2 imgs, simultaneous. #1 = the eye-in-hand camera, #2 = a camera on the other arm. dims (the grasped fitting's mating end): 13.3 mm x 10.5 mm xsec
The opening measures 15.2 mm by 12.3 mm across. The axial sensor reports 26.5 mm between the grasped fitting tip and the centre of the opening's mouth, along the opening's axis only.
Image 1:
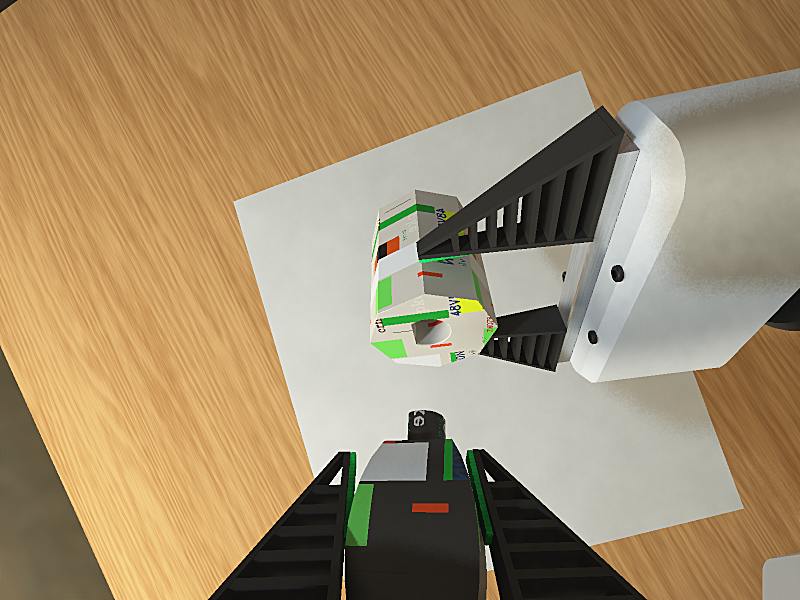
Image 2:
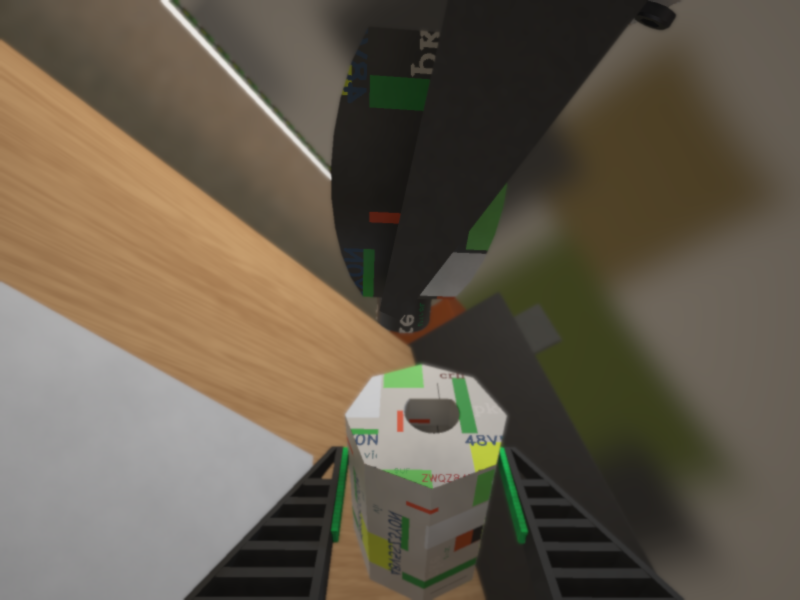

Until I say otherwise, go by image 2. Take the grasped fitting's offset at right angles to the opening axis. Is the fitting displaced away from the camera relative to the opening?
Yes
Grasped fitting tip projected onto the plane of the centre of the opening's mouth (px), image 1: (418, 347)
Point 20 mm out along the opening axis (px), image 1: (433, 386)
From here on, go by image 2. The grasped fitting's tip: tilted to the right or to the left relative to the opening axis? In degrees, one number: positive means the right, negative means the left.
-2.2
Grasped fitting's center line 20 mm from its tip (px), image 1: (423, 487)
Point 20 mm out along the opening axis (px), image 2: (436, 352)
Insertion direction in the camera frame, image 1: [-0.03, -0.78, 0.63]
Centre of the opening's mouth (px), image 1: (428, 333)
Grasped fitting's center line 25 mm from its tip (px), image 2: (409, 221)
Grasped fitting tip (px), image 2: (402, 320)
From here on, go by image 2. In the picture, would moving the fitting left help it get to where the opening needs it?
No
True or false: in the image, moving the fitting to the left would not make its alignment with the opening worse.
False
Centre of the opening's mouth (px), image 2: (431, 411)
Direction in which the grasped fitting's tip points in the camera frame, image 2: [-0.06, 0.90, 0.42]
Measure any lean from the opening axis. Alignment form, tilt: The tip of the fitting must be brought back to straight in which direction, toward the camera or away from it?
The tip must be brought back 4.6° away from the camera.
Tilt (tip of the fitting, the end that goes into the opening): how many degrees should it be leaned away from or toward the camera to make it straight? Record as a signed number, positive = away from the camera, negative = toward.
4.6°
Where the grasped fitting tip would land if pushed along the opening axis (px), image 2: (401, 399)
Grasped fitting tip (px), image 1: (424, 419)
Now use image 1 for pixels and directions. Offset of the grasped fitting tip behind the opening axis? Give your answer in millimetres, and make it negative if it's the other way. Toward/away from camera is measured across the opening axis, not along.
8.7
